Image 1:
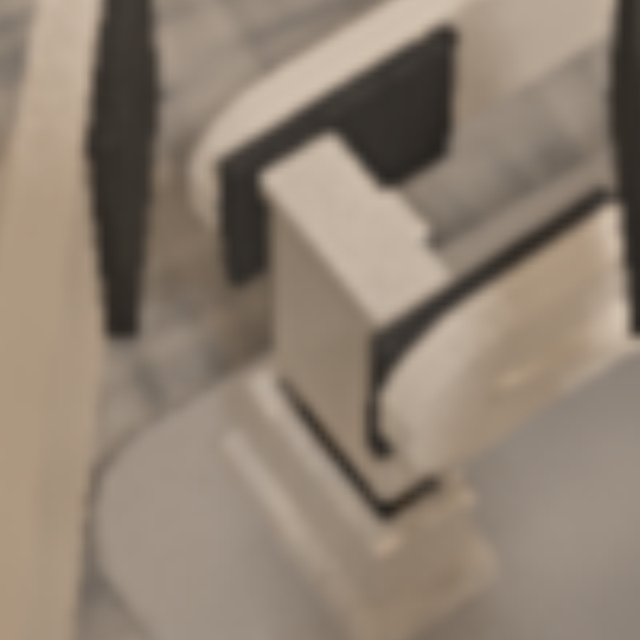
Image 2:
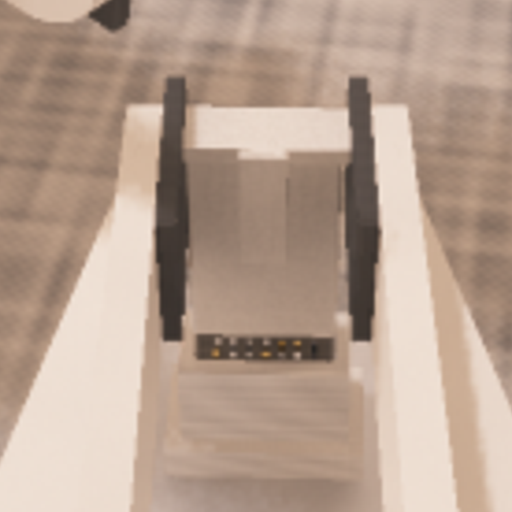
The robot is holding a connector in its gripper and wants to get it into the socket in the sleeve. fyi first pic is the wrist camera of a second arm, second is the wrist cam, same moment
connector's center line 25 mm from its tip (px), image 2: [264, 162]
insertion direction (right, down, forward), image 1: [-0.02, 0.58, 0.81]
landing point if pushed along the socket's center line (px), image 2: [265, 340]
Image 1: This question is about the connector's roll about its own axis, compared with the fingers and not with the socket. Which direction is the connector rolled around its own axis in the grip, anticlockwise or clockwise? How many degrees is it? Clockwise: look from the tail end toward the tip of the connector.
clockwise, 2°
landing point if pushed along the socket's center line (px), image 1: [357, 434]
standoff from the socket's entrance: 4 mm
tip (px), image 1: [357, 413]
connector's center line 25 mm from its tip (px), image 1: [361, 267]
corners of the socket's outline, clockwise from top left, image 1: [272, 383], [333, 346], [444, 486], [382, 526]
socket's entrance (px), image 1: [357, 434]
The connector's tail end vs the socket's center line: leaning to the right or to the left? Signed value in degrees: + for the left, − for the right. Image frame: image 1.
0
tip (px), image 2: [265, 317]
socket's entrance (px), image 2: [265, 340]
